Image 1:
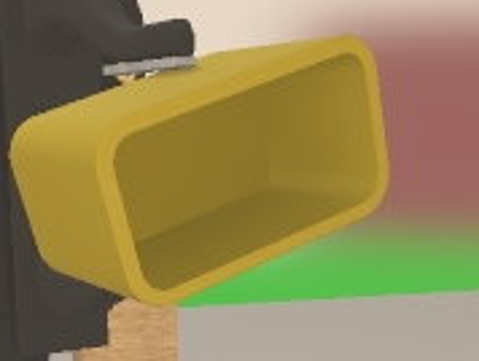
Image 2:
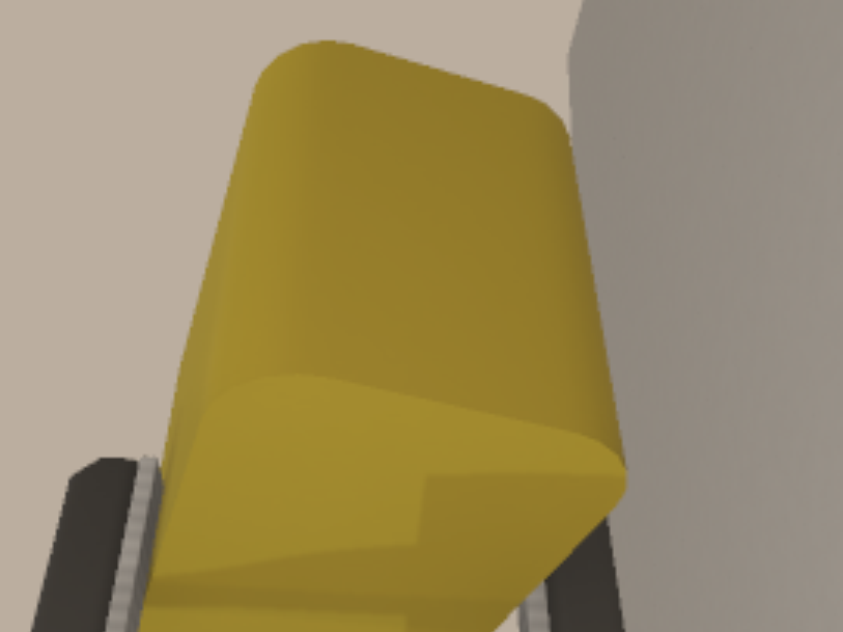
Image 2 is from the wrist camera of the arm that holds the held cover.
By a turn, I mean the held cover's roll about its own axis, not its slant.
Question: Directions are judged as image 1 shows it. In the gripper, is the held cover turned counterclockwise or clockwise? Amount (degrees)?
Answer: 16° counterclockwise

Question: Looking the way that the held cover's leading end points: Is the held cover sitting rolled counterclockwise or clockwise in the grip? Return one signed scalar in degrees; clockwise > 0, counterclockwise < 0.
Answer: +16
